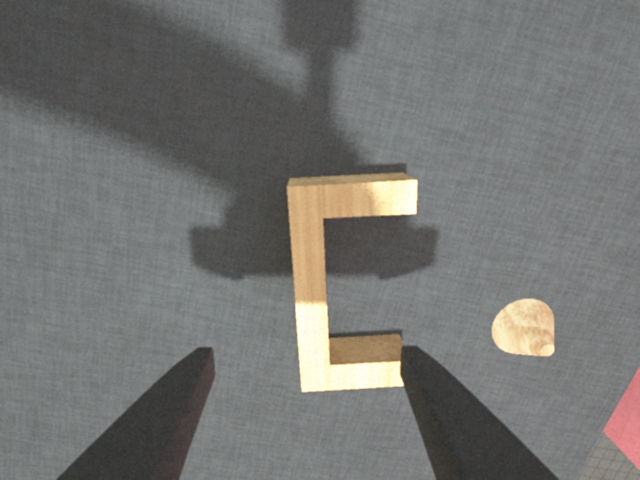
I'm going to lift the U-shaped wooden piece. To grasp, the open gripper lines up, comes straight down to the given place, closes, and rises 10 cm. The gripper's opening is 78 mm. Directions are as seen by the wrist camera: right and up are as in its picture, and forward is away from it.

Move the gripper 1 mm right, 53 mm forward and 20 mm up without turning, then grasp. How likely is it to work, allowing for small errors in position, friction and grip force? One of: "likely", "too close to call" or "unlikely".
likely
